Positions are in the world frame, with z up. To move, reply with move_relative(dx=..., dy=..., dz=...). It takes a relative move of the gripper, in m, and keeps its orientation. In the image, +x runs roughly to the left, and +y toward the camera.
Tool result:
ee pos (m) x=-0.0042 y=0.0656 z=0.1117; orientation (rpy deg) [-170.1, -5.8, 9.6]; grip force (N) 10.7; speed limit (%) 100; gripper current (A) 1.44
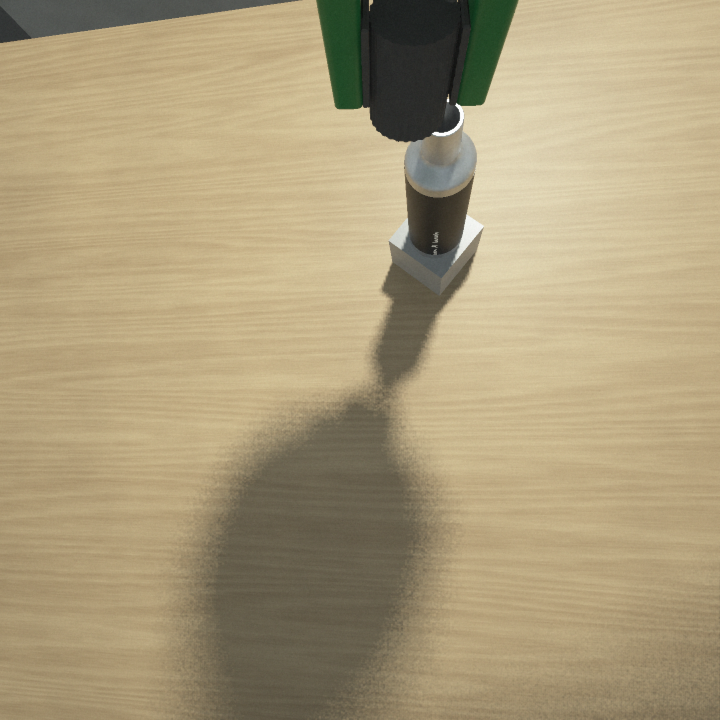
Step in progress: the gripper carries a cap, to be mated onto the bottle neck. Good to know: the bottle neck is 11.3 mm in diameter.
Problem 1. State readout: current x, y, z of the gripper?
x=-0.0042 y=0.0656 z=0.1117

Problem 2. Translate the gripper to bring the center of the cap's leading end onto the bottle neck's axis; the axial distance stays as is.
move_relative(dx=-0.0082, dy=-0.0070, dz=0.0000)

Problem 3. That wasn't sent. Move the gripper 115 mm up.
move_relative(dx=0.0000, dy=0.0000, dz=0.1150)
